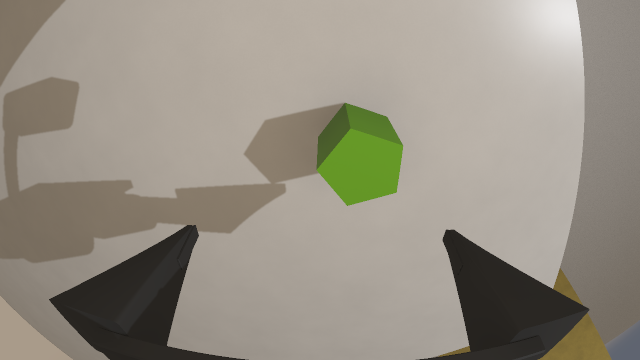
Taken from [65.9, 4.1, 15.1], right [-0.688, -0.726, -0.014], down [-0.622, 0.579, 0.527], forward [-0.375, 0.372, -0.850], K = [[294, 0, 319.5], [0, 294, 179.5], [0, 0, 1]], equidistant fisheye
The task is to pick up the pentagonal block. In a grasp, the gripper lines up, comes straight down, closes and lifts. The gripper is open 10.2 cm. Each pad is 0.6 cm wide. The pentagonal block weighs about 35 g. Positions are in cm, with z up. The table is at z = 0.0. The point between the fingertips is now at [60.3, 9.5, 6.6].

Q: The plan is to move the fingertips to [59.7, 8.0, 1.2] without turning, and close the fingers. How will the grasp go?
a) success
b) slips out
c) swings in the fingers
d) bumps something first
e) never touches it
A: a
